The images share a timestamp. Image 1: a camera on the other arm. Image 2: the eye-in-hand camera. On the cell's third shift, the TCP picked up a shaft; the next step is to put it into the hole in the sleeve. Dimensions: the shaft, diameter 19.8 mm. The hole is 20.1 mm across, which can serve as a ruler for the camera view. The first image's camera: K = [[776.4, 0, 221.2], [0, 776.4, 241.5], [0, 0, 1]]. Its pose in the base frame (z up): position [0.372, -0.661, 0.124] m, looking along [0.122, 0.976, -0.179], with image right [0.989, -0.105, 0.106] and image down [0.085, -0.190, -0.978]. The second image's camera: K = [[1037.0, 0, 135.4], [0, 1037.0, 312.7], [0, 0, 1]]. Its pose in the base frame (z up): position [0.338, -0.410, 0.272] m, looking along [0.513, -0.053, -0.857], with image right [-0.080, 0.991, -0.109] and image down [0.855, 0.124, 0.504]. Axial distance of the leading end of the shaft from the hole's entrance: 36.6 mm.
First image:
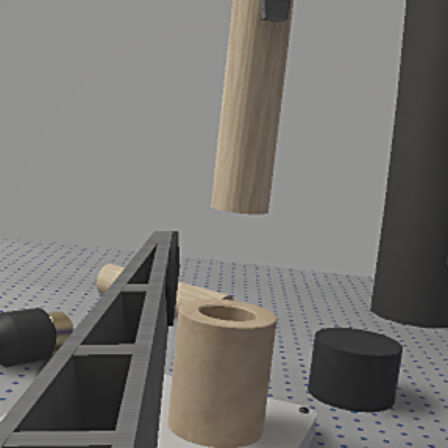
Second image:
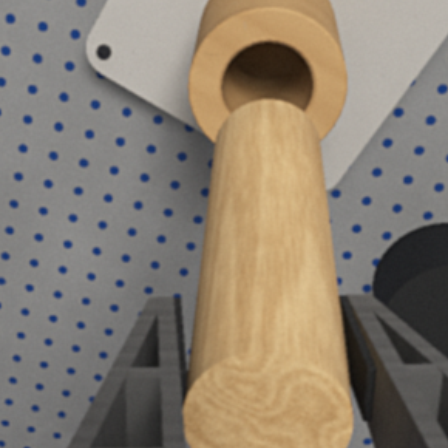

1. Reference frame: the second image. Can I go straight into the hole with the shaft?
Yes. It's lined up and straight, so slide it straight in.

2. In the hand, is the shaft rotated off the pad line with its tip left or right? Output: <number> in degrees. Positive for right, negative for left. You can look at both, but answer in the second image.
6.1
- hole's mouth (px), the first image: (228, 312)
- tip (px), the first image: (239, 209)
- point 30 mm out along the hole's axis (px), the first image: (237, 228)
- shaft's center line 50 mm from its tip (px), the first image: (256, 60)
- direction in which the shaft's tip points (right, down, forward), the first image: [-0.11, 0.98, 0.18]
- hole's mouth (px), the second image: (267, 88)
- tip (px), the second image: (267, 150)
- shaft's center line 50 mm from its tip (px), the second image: (267, 277)
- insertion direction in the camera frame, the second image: [0.11, -0.50, 0.86]
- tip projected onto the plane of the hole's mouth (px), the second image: (267, 88)
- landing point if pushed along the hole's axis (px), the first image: (228, 312)
